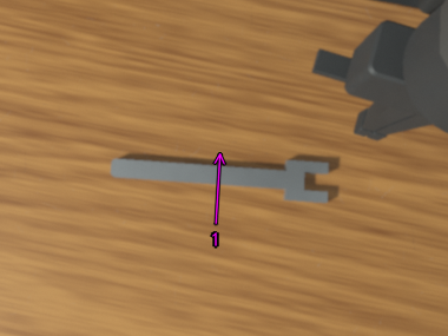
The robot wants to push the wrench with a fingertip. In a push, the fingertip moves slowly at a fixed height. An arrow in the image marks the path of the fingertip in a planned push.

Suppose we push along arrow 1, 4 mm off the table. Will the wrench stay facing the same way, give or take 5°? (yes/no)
no
